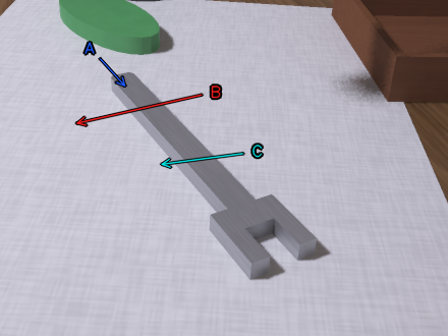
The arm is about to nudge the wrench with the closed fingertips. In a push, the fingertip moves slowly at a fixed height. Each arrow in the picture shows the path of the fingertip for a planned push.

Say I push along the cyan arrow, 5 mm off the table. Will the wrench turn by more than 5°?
No
